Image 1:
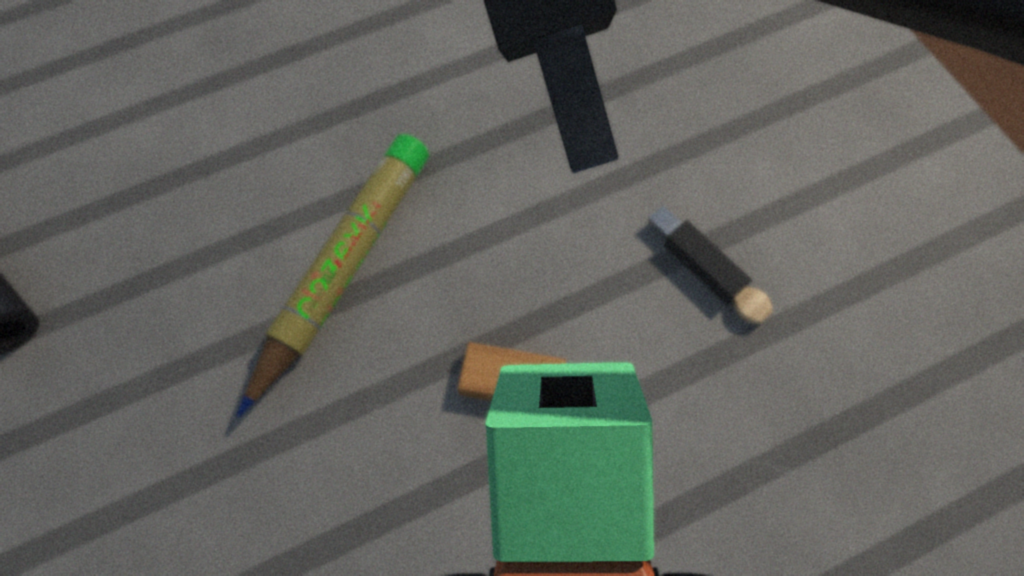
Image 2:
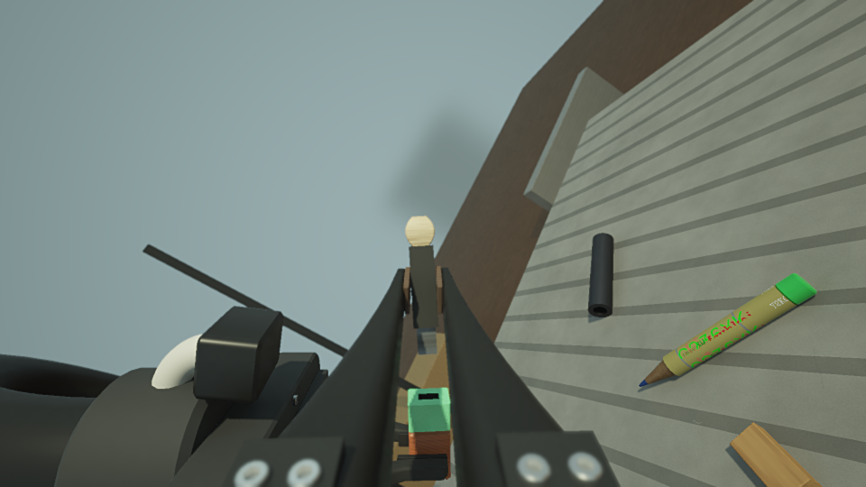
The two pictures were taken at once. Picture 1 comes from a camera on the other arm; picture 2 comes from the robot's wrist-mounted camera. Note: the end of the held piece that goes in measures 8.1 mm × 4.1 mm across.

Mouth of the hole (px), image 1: (567, 390)
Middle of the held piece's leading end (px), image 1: (593, 164)
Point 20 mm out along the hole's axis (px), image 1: (560, 177)
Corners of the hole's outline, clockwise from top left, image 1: (541, 376), (592, 375), (597, 407), (538, 408)
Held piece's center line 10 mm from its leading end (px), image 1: (561, 52)
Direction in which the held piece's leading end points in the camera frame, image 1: [0.30, 0.93, 0.19]
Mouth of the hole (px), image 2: (428, 396)
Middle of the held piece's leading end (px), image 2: (427, 353)
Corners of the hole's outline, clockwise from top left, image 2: (418, 393), (438, 392), (439, 399), (418, 399)
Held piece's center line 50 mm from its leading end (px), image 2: (420, 236)
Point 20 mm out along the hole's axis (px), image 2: (427, 353)
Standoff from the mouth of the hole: 21 mm
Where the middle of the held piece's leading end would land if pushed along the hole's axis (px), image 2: (428, 399)
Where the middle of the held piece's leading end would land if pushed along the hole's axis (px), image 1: (598, 390)
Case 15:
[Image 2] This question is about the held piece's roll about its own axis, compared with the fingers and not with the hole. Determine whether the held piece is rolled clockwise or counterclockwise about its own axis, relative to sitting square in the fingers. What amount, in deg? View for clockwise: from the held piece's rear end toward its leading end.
Counterclockwise, 1°
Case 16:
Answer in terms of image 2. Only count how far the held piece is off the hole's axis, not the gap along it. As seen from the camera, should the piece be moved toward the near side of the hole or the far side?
far
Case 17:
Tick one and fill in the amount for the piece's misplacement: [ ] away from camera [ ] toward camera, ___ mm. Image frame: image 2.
Toward camera, 3 mm
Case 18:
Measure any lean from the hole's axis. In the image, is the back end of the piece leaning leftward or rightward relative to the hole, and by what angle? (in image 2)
Leftward, 3°
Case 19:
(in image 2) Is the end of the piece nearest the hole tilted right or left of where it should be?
right
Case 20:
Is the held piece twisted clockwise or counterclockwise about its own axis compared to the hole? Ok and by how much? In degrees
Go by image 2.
0°
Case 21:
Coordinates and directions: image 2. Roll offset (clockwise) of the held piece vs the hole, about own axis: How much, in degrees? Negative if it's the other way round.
0
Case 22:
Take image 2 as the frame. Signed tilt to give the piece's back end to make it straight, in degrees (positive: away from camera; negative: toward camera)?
-15°
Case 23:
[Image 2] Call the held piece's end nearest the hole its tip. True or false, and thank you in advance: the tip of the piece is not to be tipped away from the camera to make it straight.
False
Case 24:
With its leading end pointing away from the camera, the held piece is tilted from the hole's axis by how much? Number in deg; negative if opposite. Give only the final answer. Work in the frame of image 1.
3
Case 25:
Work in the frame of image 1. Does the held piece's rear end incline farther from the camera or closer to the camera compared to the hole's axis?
Closer
